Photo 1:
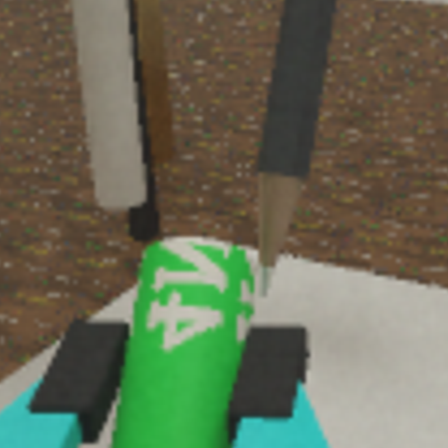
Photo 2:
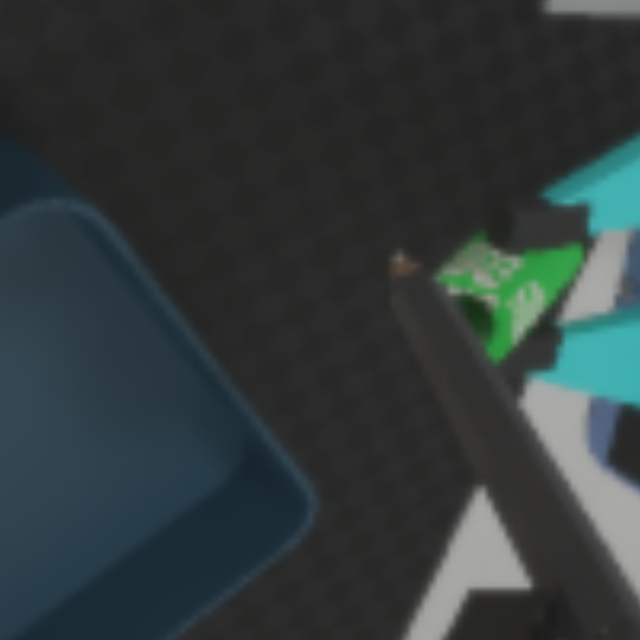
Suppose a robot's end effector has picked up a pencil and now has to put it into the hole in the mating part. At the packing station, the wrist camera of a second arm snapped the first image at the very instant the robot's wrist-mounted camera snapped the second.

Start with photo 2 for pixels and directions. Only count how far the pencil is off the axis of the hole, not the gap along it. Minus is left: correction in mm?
10 mm
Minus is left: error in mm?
-10 mm
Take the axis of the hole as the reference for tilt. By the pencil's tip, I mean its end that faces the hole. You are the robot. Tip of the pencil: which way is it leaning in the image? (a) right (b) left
b
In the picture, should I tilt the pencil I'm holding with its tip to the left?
No
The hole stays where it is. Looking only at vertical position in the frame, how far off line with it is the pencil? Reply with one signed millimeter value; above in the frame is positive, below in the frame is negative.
+12 mm
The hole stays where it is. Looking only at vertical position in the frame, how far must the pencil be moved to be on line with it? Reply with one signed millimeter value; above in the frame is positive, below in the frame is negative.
-12 mm
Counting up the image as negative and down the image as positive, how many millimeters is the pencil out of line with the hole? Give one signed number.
-12 mm
